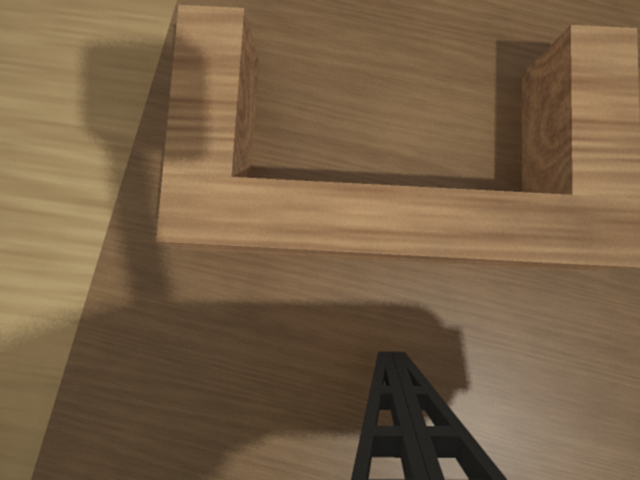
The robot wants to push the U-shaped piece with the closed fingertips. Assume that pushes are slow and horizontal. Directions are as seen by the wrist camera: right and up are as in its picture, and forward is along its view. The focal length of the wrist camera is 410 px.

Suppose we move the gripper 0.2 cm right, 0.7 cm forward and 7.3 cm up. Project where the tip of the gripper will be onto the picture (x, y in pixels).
[393, 158]

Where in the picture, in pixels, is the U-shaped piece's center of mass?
[393, 179]

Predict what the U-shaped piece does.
It slides along with almost no turn.

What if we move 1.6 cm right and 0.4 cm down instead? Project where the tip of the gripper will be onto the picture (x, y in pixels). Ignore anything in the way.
[434, 367]

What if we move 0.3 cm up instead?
[391, 348]
